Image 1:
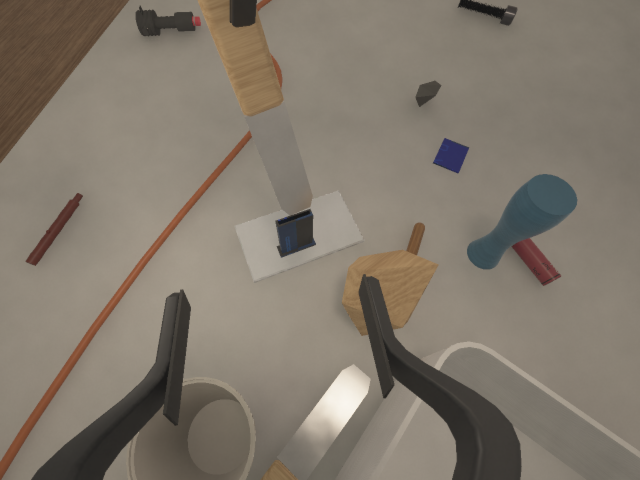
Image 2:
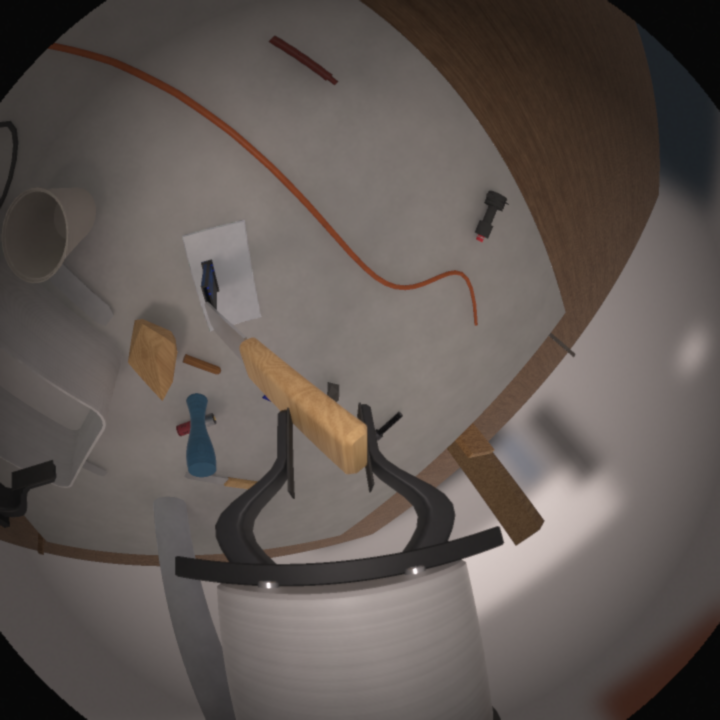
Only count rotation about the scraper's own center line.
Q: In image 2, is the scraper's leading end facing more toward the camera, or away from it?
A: Away
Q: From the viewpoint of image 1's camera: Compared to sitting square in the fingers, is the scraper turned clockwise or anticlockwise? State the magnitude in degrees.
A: 5 degrees anticlockwise
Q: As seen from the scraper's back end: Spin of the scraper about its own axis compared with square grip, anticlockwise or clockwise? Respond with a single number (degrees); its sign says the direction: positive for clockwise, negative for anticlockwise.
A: -5
